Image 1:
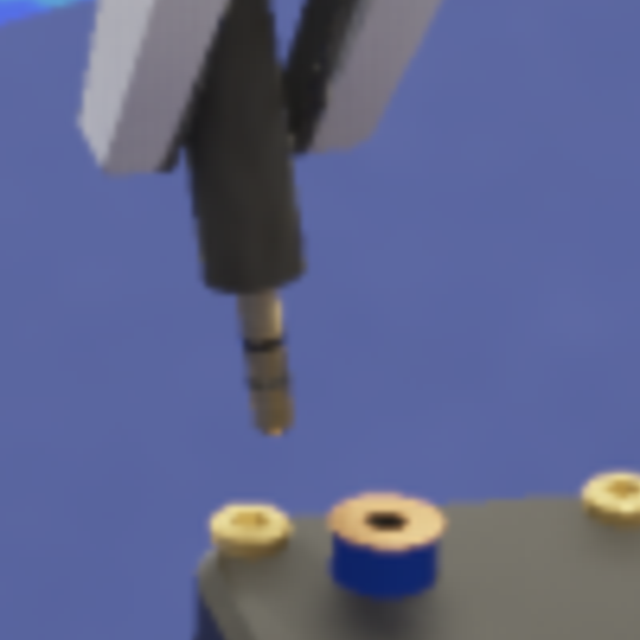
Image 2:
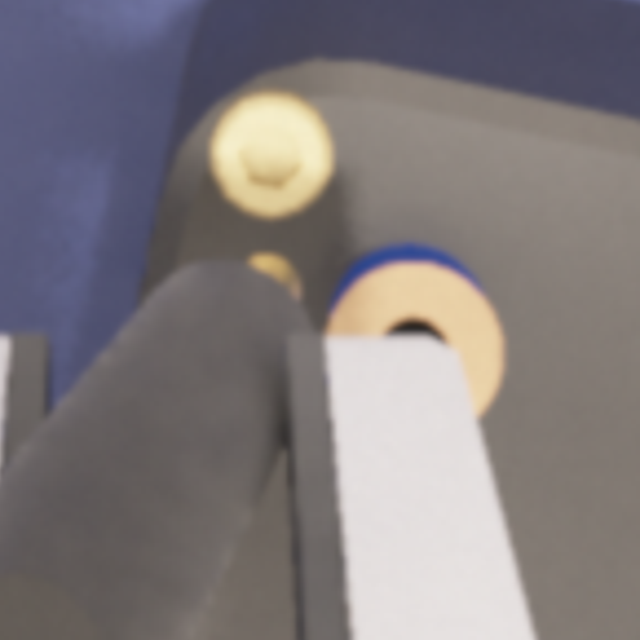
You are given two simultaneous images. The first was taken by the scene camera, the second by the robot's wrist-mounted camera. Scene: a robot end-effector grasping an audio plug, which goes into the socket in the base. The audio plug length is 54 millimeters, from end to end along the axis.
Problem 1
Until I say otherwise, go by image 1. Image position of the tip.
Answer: [275, 428]
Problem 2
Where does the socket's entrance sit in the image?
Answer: [386, 521]
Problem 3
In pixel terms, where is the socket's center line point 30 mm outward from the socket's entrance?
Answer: [403, 185]
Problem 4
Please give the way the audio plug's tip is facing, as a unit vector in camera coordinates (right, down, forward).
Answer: [0.18, 0.89, 0.42]
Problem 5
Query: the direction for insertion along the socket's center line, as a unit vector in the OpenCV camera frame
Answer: [0.02, 0.89, 0.46]
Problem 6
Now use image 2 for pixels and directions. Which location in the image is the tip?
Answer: [268, 289]
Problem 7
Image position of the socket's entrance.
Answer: [413, 352]
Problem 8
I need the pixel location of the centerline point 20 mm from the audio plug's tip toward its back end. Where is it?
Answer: [203, 387]
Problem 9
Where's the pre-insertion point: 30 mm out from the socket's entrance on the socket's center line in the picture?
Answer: [448, 585]
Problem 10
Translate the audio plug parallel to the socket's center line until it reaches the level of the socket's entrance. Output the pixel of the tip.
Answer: [269, 247]
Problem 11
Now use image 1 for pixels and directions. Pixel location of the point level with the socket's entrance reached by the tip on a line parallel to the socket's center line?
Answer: [272, 509]
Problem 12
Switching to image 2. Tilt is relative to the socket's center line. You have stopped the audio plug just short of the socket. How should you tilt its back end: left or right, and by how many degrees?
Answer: Right, 7.3°
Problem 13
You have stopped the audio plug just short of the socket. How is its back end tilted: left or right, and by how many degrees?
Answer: Left, 7.3°
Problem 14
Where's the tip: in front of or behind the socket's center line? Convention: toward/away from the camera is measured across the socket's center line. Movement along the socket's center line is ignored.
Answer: In front
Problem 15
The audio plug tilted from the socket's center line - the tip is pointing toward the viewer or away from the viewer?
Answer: Away
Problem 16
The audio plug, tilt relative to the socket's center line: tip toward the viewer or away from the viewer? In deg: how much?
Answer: 5.3° away
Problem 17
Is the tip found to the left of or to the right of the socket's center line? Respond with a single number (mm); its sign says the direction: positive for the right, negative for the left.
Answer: -7
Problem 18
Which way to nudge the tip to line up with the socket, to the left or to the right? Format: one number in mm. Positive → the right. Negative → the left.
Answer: 7
